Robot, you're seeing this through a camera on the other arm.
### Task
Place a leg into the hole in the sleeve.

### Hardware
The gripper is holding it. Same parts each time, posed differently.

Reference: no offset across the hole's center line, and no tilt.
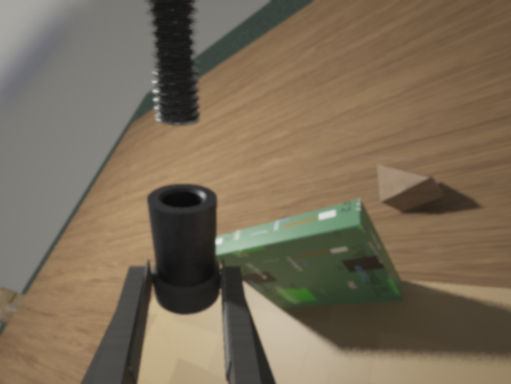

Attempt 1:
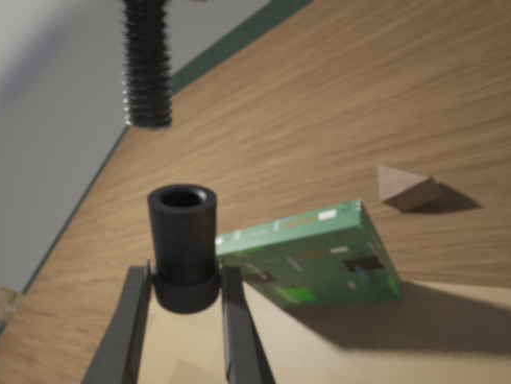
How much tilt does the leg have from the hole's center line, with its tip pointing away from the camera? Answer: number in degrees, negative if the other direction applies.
2.3

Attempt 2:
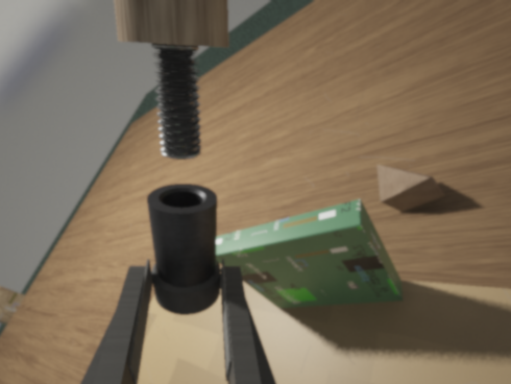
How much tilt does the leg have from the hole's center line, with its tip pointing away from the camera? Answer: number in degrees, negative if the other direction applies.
-0.7

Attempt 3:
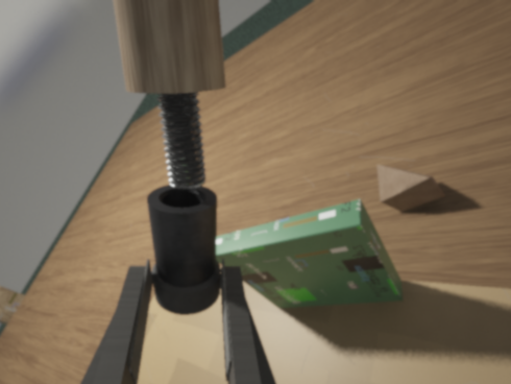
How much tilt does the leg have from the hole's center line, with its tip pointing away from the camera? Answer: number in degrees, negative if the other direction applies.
-2.4

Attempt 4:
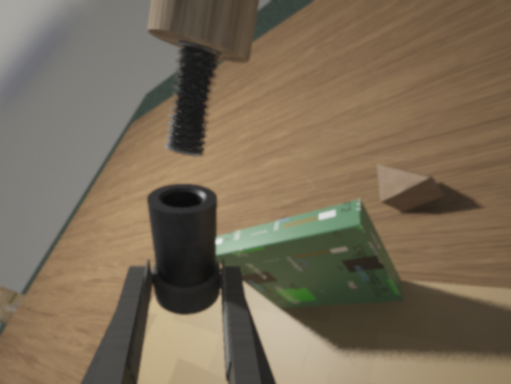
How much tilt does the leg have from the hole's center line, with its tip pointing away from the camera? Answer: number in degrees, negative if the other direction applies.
-7.4

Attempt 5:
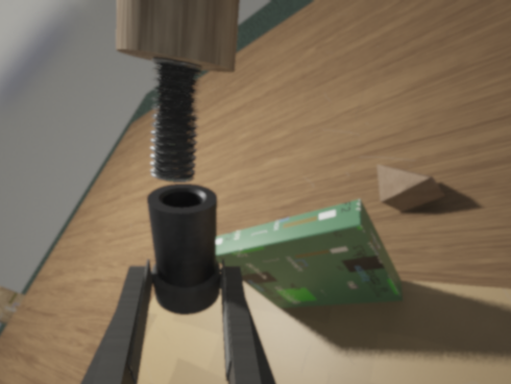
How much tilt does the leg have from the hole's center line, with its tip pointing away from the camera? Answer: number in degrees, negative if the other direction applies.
-6.9

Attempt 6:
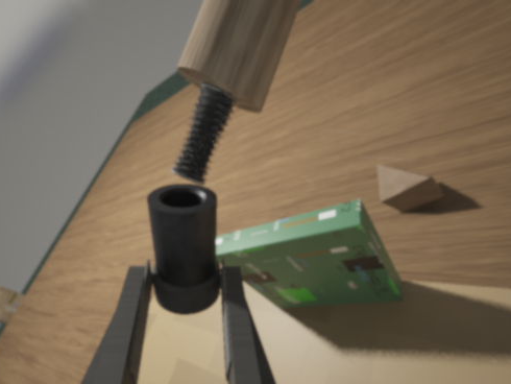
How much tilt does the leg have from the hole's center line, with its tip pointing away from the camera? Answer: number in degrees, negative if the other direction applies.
-14.8

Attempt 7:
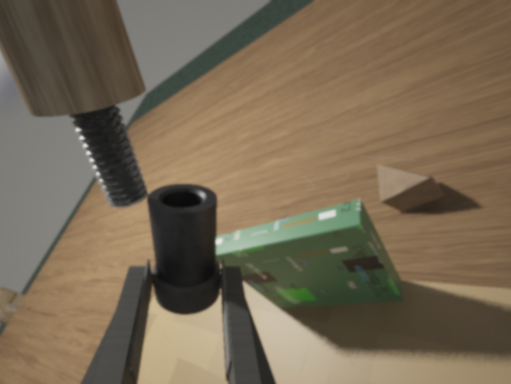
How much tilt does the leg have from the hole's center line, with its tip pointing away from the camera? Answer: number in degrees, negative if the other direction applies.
2.0
